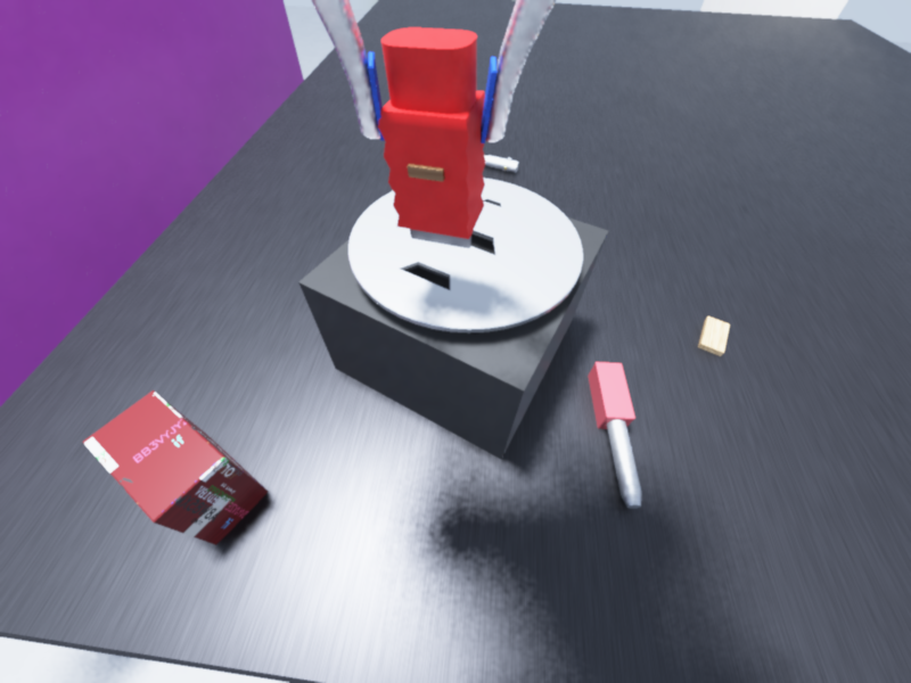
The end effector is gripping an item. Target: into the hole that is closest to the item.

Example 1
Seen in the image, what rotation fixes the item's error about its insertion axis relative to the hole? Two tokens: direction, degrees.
clockwise 12

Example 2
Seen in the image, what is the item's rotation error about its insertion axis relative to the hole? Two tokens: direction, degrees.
anticlockwise 12

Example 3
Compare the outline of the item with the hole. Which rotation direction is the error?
Counterclockwise

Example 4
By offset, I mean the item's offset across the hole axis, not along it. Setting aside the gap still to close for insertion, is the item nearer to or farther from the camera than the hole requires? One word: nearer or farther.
nearer

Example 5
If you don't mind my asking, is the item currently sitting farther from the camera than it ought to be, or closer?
closer

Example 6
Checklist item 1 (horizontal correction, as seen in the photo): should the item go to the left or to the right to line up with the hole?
Left

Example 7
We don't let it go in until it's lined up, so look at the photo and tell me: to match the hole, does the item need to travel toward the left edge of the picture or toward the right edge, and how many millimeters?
Toward the left edge, 7 mm

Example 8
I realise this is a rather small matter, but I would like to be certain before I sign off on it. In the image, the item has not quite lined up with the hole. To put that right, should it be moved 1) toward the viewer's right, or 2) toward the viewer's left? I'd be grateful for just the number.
2

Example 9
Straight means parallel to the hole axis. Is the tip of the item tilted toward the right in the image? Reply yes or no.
yes
